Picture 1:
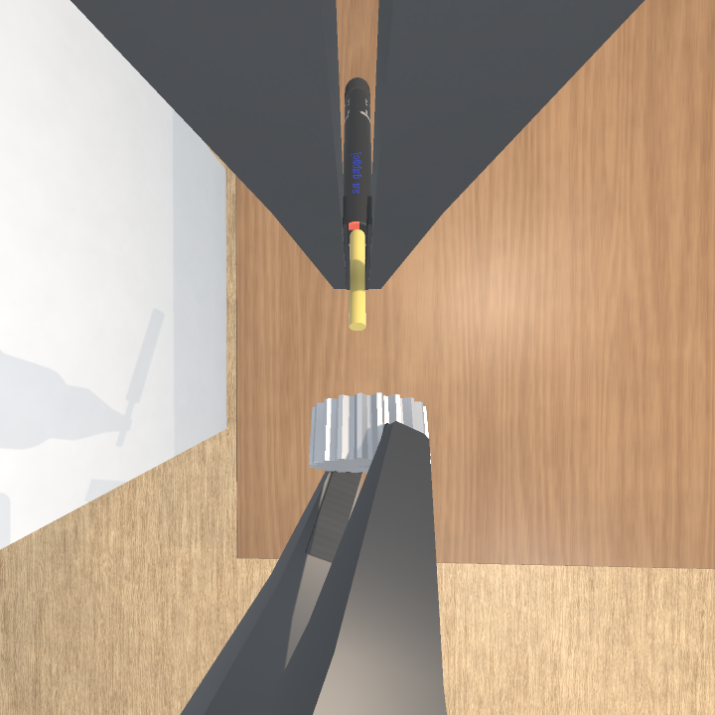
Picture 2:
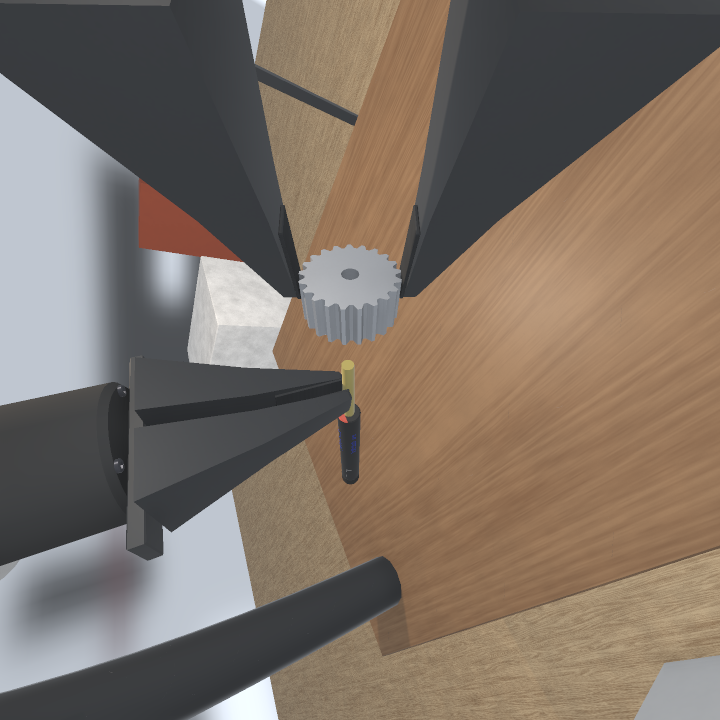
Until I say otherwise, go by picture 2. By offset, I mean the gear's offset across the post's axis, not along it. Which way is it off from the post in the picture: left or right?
Right

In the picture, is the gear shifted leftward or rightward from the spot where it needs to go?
It's shifted rightward.

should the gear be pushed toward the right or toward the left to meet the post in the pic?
toward the left

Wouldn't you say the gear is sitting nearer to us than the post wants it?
No

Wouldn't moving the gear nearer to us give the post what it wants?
Yes

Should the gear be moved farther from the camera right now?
No
